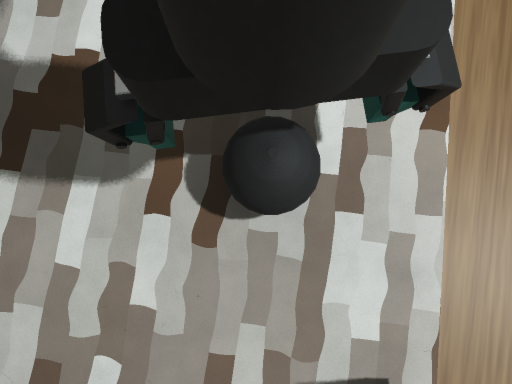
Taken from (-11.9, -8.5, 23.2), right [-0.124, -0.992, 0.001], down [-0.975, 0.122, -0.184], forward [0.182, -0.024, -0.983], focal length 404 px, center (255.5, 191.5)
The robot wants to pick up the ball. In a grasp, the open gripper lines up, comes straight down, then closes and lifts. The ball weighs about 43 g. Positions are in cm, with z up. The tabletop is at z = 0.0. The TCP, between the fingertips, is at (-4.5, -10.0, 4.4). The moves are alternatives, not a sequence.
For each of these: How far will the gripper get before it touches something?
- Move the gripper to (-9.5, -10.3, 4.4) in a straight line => All the way
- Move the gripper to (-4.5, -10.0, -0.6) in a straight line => About 4.1 cm
